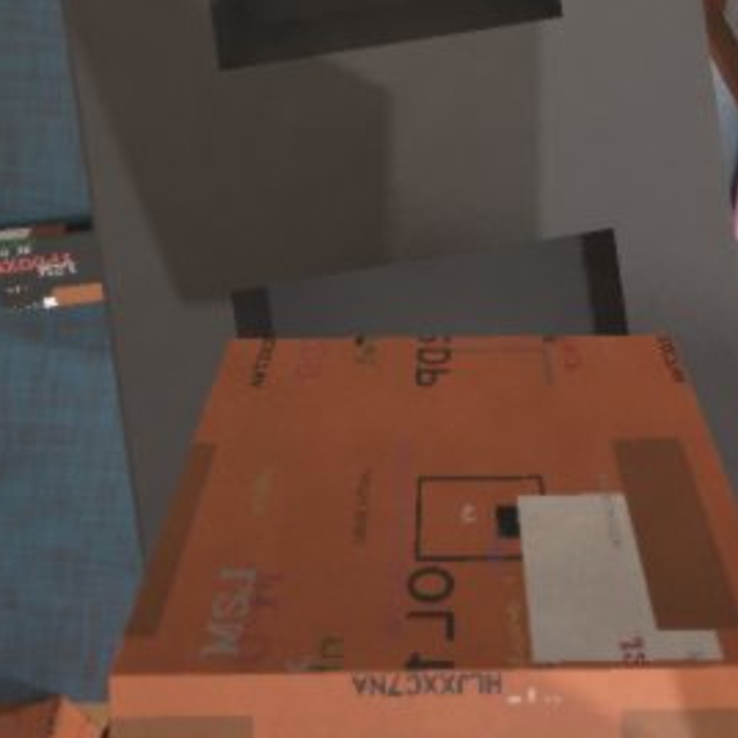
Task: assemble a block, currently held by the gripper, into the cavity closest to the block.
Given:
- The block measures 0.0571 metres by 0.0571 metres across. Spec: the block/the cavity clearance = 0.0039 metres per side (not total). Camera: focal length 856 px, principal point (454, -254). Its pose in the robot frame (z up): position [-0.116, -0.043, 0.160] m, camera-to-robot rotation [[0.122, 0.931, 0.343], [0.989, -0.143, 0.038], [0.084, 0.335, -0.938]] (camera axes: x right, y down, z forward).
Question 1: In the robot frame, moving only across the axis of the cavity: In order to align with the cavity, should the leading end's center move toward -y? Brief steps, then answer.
Move to the right ≈ 0.6 mm, along [0.10, 0.99, 0.04]
Move away from the viewer ≈ 13.0 mm, along [0.93, -0.10, 0.34]
y: 0.6 × 0.99 + 13.0 × -0.1 = -0.7 mm
=> Yes
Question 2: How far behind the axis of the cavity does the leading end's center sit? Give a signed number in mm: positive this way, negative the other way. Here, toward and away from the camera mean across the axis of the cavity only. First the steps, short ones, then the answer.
Leading end at (451, 557), cavity at (451, 450)
Gap along the axis ≈ 32.8 mm
Pushed straight in, it lands at (444, 373)
Its miss has a component of 77.7 px toward the viewer
Scale that way ≈ 5.97 px/mm
Offset = 77.7 / 5.97 = 13.0 mm
=> -13.0
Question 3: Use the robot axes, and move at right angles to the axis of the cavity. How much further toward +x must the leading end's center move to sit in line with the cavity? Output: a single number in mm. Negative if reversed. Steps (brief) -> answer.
Move to the right ≈ 0.6 mm, along [0.10, 0.99, 0.04]
Move away from the viewer ≈ 13.0 mm, along [0.93, -0.10, 0.34]
x: 0.6 × 0.1 + 13.0 × 0.93 = 12.2 mm
=> +12.2
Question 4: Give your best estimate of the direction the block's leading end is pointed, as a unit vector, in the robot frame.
[0.34, 0.02, -0.94]
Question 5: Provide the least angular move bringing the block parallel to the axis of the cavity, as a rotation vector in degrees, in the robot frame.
[-1, 0, 0]
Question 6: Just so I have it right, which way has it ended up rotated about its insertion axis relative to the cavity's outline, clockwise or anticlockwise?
Clockwise
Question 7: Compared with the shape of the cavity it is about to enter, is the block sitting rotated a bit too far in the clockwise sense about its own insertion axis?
Yes
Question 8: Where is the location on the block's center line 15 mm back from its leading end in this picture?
(452, 683)
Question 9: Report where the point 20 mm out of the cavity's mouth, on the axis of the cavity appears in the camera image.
(456, 563)
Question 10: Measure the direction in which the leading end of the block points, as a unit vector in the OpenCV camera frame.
[-0.01, 0.00, 1.00]
